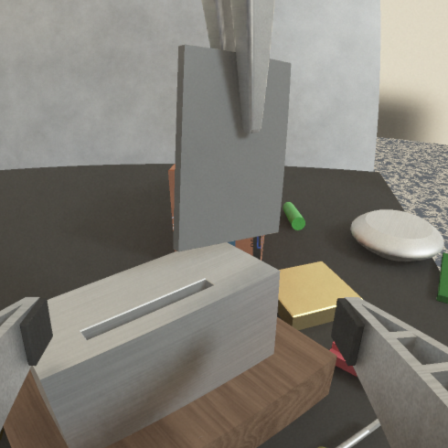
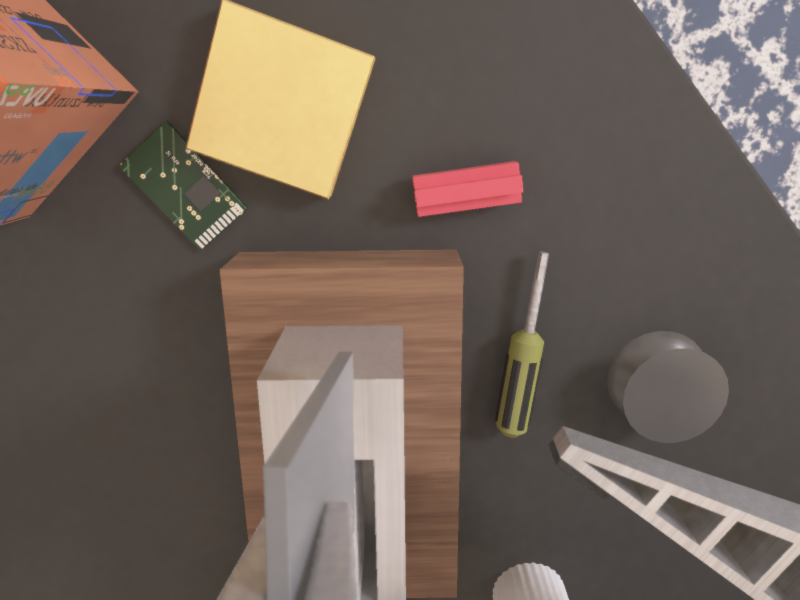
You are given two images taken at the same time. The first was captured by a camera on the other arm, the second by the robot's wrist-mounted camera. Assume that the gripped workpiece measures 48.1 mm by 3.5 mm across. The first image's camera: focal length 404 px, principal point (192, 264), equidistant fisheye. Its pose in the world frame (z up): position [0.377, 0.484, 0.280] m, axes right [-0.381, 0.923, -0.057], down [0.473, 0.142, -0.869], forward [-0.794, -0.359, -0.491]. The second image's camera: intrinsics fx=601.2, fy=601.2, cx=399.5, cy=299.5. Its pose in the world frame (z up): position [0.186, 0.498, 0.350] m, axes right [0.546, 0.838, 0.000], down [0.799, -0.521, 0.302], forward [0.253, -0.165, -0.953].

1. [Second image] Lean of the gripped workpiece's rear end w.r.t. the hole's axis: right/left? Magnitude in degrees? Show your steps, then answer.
Leading end at (347, 442)
50 mm back along its center line: (305, 553)
If it were straight, that would be at (323, 590)
The difference has a component of 21.3 px left
At about 5.67 px/mm, that's 21.3 / 5.67 = 3.8 mm
Its rear end leans asin(3.8 / 50) = 4° that way, so its leading end points right
Answer: Left, 4°
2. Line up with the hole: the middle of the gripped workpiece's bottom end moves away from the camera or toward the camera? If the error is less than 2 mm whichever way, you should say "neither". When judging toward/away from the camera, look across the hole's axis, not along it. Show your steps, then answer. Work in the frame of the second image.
The second image: leading end at (347, 442), hole at (366, 534)
The first image: leading end at (230, 240), hole at (150, 306)
Let g be the gap along the axis, d the offset away from the second image's camera, and s the offset to the right in the second image
s ≈ -8.1 mm
In the second image it looks -21.7 mm out along the axis: 0.63 g + 0.78 d + 0.03 s = -21.7
In the first image it looks 20.5 mm out along the axis: 0.82 g - 0.18 d - 0.54 s = 20.5
Solving: g = 11.6 mm, d = -36.9 mm
Answer: Away
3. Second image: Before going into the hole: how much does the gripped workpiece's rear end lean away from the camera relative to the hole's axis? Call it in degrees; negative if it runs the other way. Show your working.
Leading end at (347, 442)
50 mm back along its center line: (305, 553)
If it were straight, that would be at (323, 590)
The difference has a component of 32.5 px toward the camera
At about 4.61 px/mm, that's 32.5 / 4.61 = 7.0 mm
Its rear end leans asin(7.0 / 50) = 8° that way, so its leading end points away from the camera
Answer: -8
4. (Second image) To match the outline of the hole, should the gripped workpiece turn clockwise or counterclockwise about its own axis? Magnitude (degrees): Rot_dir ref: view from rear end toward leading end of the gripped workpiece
Counterclockwise, 1°
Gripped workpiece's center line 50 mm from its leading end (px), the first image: (238, 104)
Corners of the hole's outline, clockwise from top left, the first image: (80, 331), (205, 278), (214, 284), (86, 339)
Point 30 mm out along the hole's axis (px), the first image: (140, 225)
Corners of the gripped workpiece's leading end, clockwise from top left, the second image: (339, 351), (353, 351), (354, 529), (341, 528)
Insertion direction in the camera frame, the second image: [0.00, -0.30, 0.95]
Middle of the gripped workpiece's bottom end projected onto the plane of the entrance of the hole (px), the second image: (350, 420)
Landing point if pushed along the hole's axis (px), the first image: (230, 266)
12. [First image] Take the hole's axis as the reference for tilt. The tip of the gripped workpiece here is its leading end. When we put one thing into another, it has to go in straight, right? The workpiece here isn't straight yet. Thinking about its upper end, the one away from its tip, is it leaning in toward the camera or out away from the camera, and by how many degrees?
Out away from the camera, 7 degrees.
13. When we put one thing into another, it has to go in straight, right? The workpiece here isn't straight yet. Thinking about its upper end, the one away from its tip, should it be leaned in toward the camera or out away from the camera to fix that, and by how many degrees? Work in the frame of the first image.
In toward the camera, 7 degrees.
